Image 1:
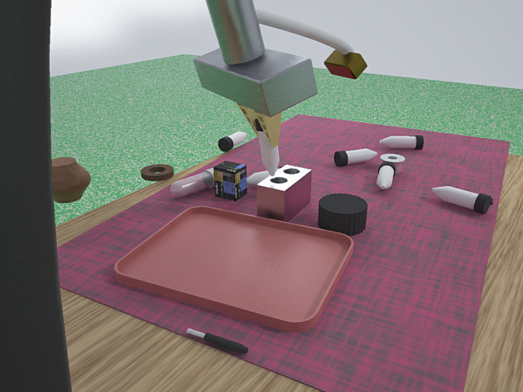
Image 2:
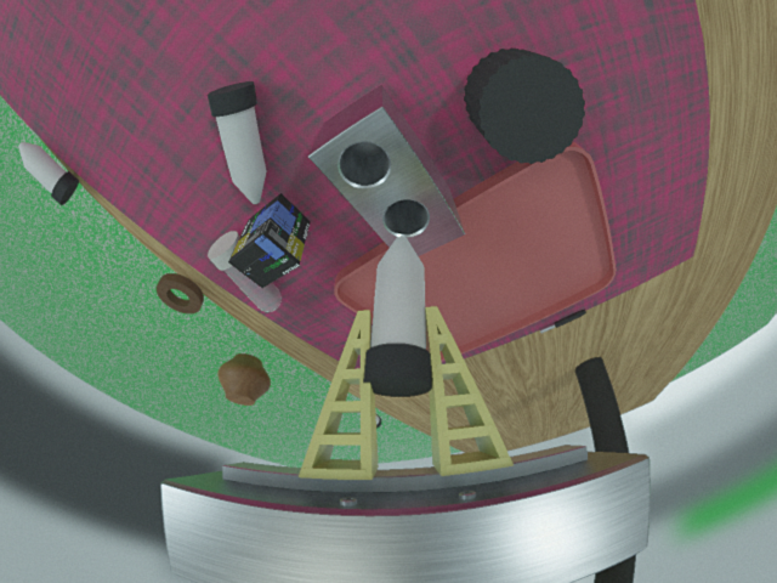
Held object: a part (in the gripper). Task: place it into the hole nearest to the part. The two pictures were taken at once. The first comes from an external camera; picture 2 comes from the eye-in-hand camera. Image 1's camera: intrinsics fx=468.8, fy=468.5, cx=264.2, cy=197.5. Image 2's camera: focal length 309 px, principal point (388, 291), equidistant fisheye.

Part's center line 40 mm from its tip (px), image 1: (268, 144)
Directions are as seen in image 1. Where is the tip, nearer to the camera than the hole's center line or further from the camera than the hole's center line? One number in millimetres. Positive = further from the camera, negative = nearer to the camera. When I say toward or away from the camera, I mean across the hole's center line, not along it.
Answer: -1.3
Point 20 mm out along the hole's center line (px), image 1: (279, 164)
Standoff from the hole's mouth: 6.7 mm
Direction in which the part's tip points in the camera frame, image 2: [0.05, -0.82, 0.57]
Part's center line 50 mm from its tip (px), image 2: (398, 334)
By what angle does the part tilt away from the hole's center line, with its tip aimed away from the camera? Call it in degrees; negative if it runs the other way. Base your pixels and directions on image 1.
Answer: -1
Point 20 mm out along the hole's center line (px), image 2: (409, 246)
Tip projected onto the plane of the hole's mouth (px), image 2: (400, 231)
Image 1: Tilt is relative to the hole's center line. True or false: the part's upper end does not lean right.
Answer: true
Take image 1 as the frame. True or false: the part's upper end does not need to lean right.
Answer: false
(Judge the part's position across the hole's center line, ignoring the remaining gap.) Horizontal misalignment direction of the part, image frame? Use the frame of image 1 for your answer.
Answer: left
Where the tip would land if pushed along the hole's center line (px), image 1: (272, 180)
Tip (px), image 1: (272, 175)
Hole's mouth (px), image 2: (406, 219)
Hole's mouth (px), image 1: (278, 180)
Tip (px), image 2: (401, 239)
